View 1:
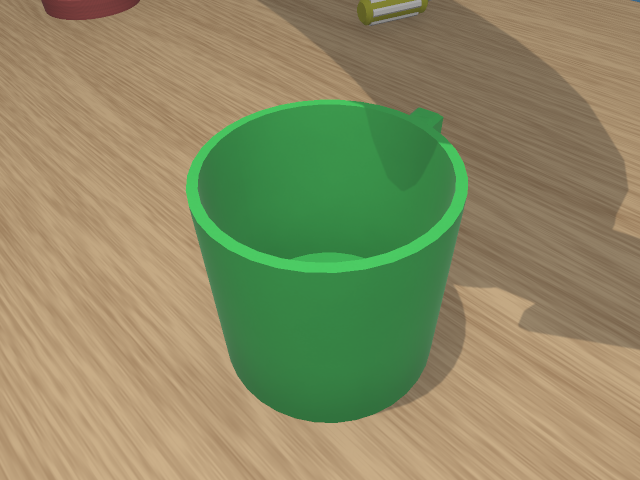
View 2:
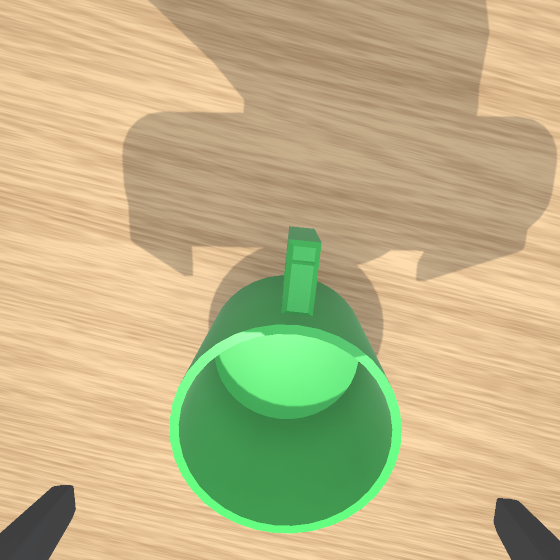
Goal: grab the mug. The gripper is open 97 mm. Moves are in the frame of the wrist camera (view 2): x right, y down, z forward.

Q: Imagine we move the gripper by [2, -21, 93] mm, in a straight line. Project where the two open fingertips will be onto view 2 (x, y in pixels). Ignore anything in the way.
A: [177, 346] and [395, 352]

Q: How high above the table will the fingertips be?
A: 43 mm

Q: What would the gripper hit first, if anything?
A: Nothing
